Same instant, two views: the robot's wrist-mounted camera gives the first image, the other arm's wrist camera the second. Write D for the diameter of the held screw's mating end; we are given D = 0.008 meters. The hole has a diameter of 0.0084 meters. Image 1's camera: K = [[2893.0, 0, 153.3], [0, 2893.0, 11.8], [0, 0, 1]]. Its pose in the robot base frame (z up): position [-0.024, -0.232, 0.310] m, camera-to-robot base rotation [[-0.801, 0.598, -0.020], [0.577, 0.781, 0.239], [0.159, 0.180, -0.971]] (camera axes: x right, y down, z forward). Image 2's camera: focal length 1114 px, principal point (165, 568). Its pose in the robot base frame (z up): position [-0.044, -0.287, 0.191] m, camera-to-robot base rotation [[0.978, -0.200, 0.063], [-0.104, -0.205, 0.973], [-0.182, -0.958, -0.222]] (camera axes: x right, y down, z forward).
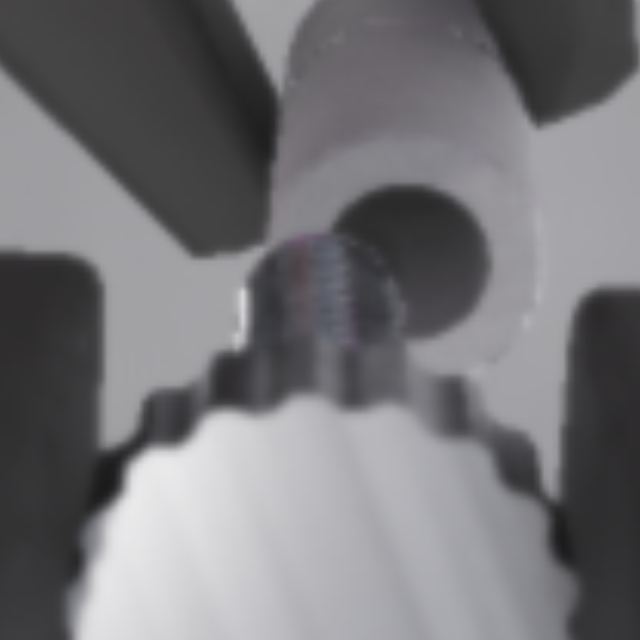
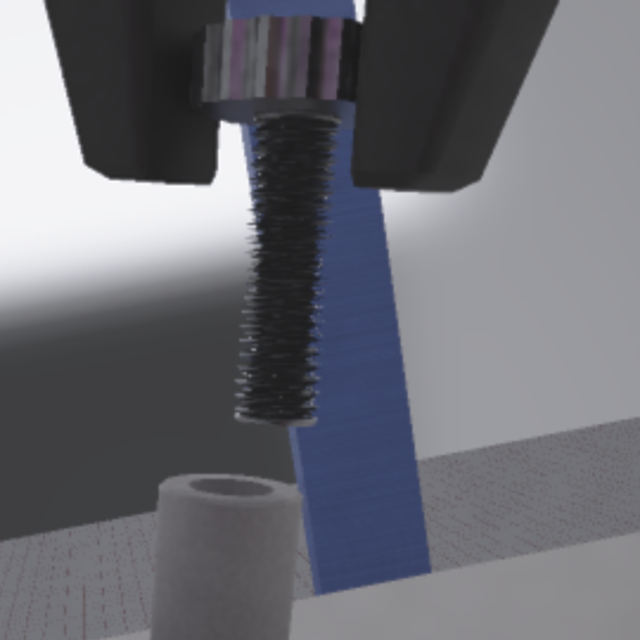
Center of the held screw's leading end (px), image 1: (320, 307)
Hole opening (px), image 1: (406, 263)
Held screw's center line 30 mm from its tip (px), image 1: (320, 598)
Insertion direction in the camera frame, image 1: [0.07, -0.26, 0.96]
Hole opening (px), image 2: (231, 487)
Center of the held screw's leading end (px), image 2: (275, 421)
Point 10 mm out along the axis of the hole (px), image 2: (239, 384)
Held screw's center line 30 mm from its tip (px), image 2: (300, 78)
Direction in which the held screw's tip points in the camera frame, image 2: [-0.05, 0.97, 0.25]
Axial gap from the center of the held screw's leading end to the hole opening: 6.9 mm
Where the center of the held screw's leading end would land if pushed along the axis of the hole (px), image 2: (269, 493)
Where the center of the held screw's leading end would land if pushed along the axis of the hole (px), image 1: (322, 257)

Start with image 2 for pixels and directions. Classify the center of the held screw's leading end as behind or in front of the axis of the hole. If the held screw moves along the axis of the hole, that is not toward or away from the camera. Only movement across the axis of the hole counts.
In front

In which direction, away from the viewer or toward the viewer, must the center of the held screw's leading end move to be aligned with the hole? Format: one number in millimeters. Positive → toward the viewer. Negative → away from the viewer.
-1.9

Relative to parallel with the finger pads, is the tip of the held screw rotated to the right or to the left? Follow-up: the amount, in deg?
Right, 1 degree

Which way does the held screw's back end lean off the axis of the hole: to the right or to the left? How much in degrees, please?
Left, 1 degree
